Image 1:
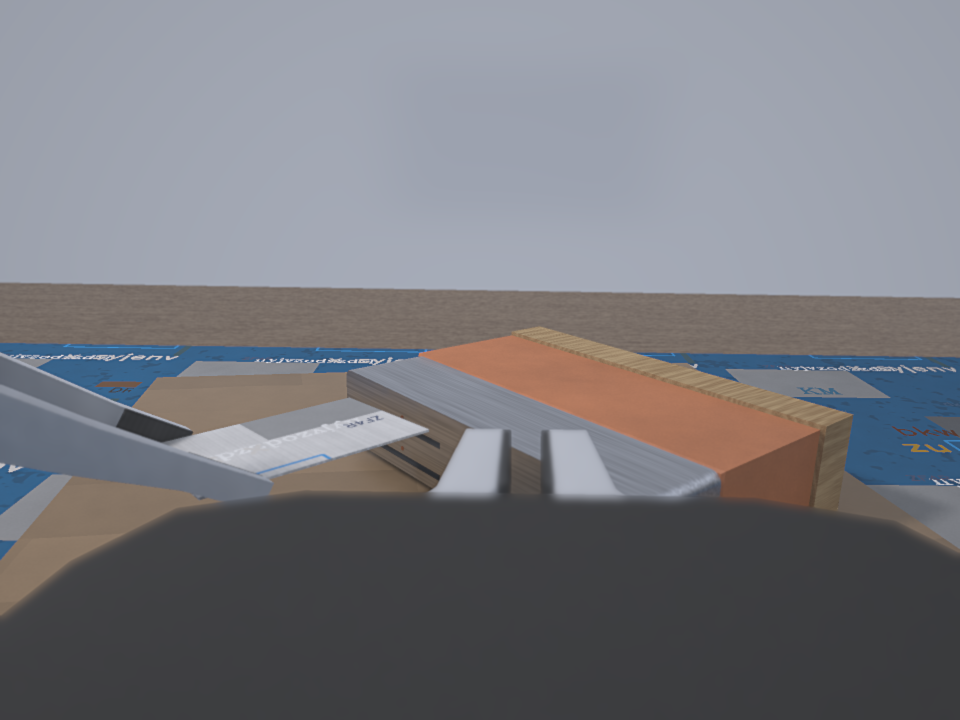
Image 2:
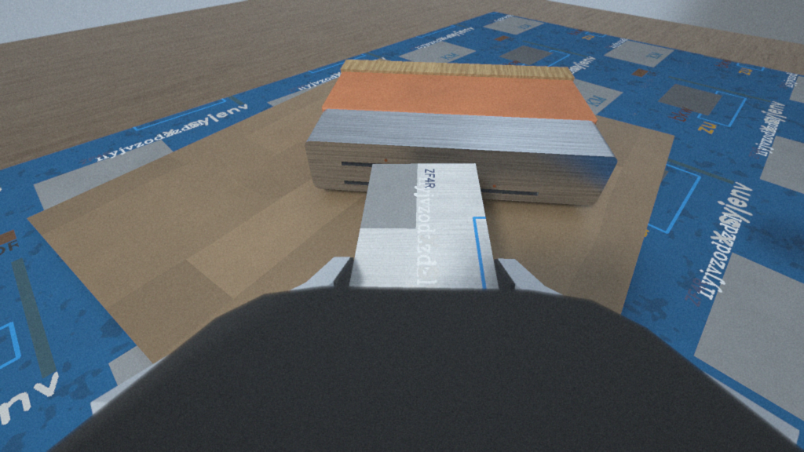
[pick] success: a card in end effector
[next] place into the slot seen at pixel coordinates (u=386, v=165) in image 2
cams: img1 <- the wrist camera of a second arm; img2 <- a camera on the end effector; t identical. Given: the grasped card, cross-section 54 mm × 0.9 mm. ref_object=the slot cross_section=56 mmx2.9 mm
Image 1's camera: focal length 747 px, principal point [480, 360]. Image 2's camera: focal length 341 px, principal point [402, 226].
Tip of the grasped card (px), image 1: [386, 413]
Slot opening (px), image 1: [402, 426]
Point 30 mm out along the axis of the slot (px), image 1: [342, 442]
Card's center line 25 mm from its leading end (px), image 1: [331, 428]
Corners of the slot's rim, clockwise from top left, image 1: [369, 406], [440, 443], [439, 449], [369, 411]
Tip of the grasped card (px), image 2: [423, 164]
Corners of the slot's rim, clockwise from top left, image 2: [341, 161], [431, 166], [431, 170], [341, 165]
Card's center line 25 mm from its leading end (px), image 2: [423, 194]
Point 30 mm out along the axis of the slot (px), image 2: [379, 196]
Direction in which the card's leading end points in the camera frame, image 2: [0.05, -0.70, 0.71]
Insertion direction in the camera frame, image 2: [0.10, -0.70, 0.71]
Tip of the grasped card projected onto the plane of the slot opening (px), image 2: [425, 141]
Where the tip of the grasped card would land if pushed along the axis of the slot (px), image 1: [433, 402]
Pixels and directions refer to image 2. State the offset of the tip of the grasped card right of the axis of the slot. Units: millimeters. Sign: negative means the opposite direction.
+20.8
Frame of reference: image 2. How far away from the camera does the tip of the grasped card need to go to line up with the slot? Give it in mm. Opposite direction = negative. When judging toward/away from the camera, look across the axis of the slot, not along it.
+21.0
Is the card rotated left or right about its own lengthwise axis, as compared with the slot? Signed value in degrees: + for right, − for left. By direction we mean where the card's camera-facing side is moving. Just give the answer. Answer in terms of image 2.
-2
